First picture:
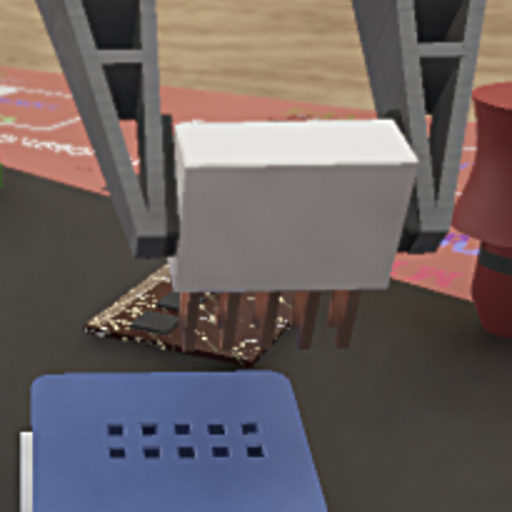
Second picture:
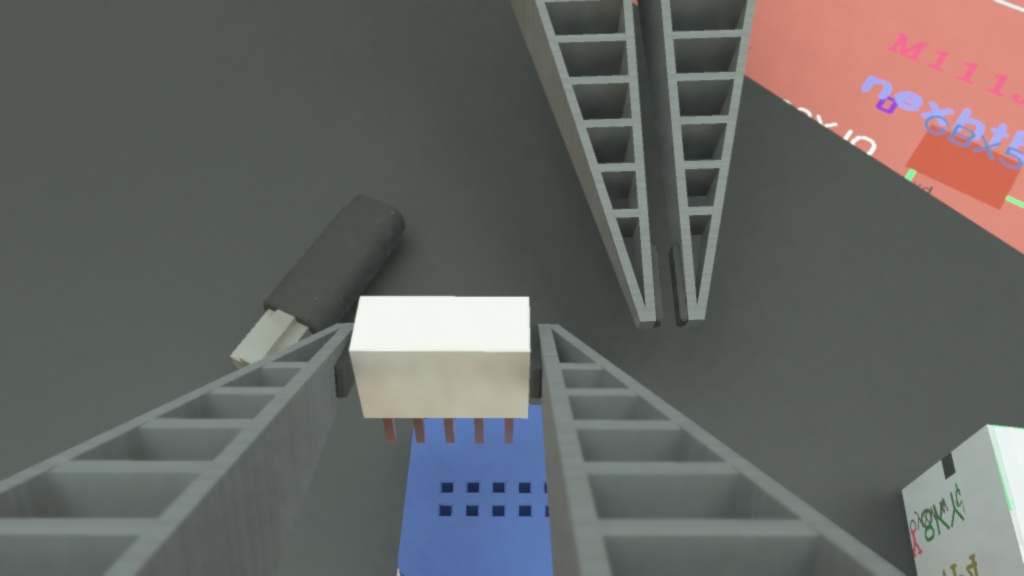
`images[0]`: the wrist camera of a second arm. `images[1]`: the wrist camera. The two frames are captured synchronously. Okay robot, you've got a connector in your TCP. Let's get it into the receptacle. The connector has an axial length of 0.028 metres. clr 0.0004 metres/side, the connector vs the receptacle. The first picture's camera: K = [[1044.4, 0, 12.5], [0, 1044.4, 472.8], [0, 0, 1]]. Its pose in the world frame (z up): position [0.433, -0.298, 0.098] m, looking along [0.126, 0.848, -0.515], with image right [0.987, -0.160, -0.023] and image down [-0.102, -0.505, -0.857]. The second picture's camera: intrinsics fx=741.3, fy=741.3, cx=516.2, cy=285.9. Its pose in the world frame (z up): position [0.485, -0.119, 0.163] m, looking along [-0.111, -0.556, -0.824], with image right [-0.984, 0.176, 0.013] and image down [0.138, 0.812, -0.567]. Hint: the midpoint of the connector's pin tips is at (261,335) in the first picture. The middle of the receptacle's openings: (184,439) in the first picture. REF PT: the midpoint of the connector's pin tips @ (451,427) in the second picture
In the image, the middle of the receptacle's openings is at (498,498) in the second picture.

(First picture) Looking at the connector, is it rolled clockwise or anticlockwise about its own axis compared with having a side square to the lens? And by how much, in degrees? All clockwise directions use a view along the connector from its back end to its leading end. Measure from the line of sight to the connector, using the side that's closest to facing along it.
Anticlockwise, 15°
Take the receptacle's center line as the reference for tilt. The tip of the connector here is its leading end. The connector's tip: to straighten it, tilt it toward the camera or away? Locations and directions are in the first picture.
Away, by 2°.
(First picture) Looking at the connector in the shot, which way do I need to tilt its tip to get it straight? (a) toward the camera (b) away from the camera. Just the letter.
b
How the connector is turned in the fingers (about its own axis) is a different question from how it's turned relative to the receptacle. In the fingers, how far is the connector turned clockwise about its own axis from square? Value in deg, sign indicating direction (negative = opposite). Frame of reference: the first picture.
0
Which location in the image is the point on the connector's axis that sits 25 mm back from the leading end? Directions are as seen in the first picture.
(289,161)
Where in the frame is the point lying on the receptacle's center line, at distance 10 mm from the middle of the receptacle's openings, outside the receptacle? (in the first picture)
(191,387)
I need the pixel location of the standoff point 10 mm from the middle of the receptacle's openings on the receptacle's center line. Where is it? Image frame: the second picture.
(498,468)
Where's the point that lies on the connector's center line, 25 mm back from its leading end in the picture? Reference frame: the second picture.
(443,332)
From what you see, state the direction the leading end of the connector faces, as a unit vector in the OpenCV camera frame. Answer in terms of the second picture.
[-0.01, 0.71, 0.70]
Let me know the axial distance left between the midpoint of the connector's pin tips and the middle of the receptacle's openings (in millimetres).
20.3 mm
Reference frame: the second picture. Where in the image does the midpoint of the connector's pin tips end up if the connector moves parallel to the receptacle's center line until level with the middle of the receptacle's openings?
(456,490)
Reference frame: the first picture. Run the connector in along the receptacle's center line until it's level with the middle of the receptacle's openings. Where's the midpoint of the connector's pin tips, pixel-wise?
(242,446)
